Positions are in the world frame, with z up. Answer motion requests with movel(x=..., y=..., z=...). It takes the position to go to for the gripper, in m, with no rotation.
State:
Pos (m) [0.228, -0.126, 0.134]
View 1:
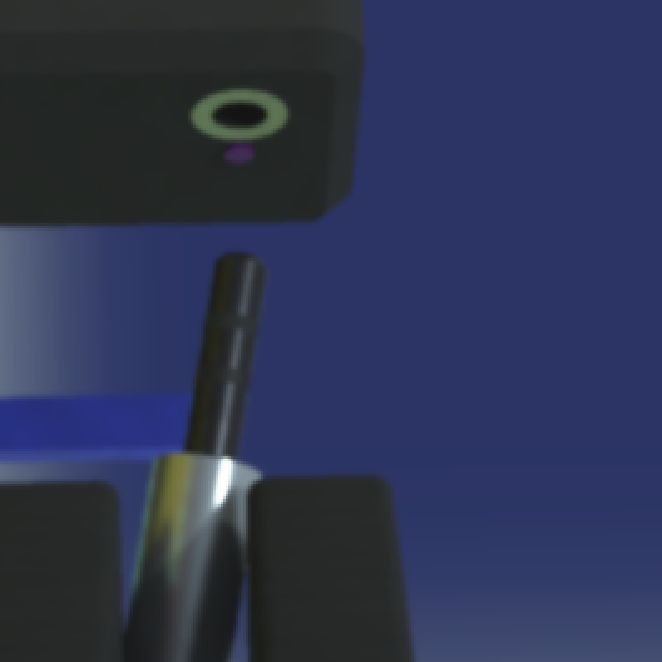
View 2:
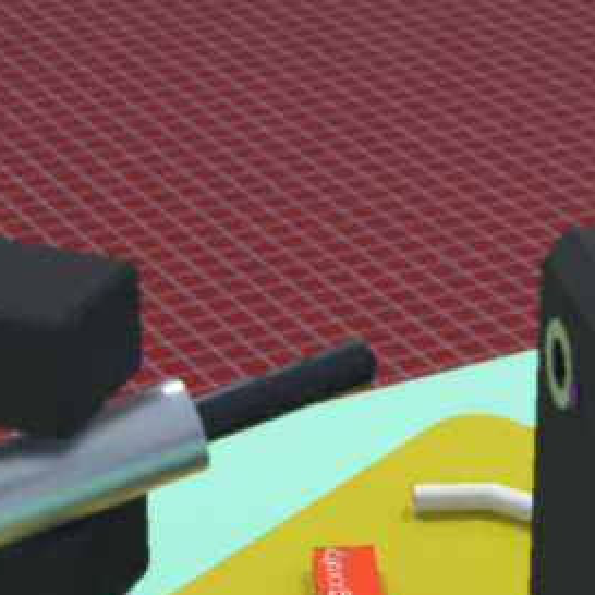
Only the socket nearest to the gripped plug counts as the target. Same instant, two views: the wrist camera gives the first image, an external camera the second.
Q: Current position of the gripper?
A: [0.228, -0.126, 0.134]
